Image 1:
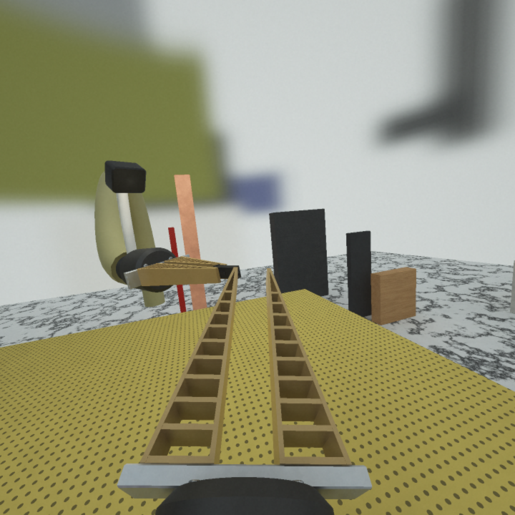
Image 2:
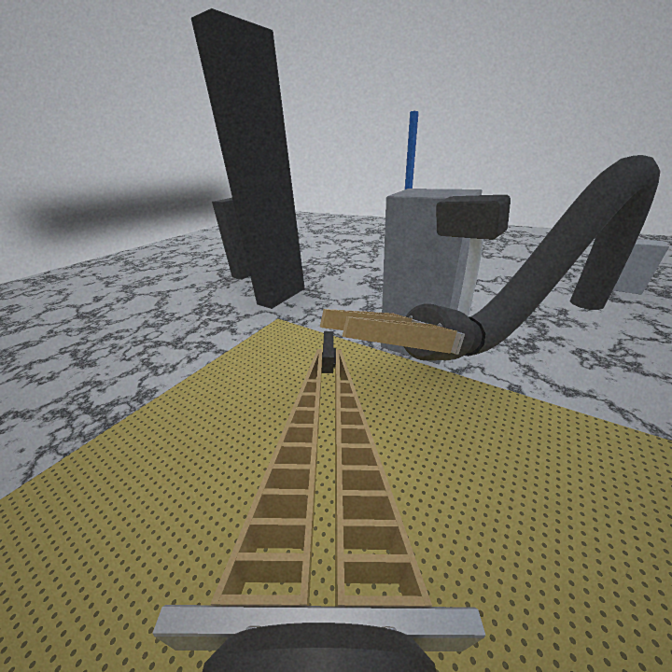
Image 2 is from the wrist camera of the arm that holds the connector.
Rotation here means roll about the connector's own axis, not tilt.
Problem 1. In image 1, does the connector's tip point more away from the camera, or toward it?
toward
